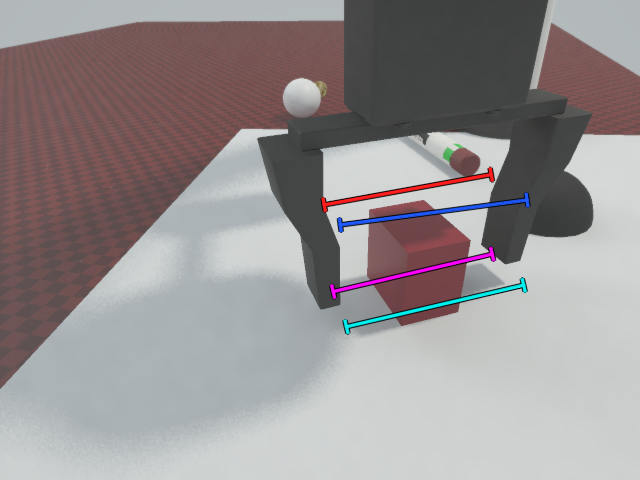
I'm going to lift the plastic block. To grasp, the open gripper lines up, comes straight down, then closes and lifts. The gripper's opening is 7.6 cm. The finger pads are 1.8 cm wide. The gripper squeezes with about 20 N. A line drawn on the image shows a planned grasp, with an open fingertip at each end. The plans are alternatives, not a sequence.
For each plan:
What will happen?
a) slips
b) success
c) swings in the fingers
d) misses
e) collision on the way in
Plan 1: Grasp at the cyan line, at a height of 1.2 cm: b
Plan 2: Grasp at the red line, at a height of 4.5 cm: d
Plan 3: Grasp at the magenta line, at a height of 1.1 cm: b
